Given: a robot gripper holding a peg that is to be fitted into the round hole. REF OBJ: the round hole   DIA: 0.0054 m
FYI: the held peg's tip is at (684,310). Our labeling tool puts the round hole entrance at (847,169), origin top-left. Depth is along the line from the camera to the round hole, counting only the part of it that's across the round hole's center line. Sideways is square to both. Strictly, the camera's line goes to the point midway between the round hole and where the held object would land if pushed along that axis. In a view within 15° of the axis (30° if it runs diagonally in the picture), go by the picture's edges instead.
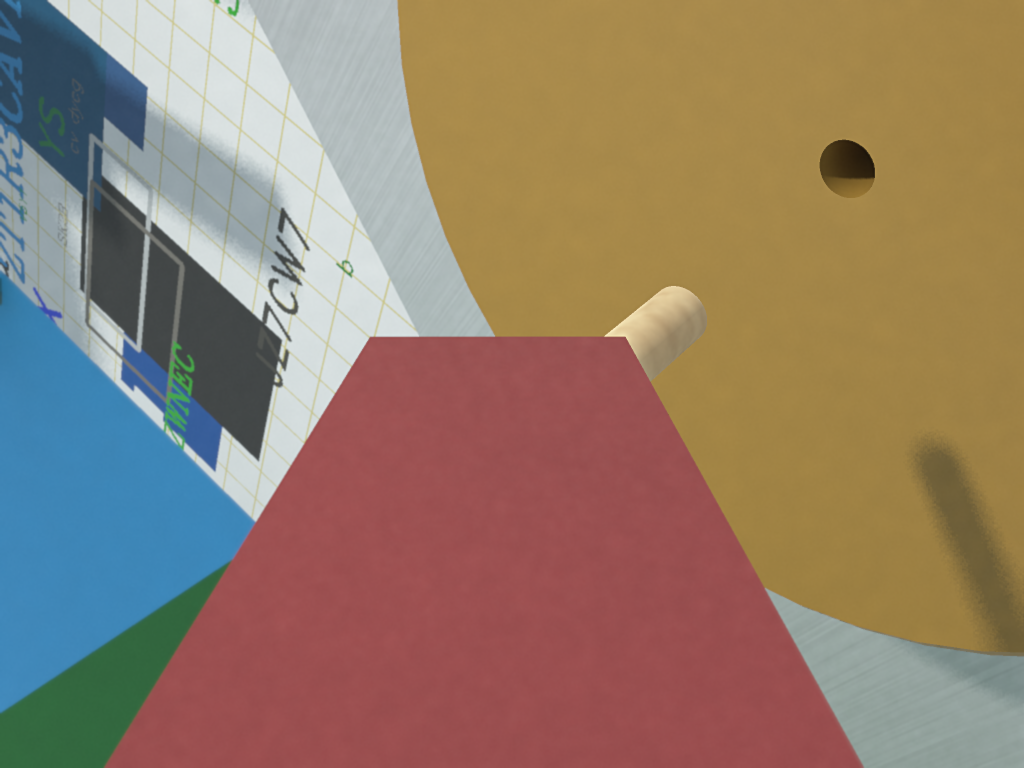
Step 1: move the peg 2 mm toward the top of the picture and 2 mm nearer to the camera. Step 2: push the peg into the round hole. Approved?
No. Tilt the peg's tail end 3° toward the top of the picture and 4° further from the camera, pivoting on its tip. Then make that move, and push it straight in.
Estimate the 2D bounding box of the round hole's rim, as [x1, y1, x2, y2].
[819, 139, 875, 198]
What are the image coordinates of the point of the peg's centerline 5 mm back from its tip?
(652,337)
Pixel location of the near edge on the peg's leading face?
(698,300)
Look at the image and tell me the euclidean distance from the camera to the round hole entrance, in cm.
12.2 cm
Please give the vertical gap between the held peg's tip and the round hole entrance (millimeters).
26 mm
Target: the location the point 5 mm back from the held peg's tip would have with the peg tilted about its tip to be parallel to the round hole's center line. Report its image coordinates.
(646,336)
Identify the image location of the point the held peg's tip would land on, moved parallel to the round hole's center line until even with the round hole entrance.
(843,197)
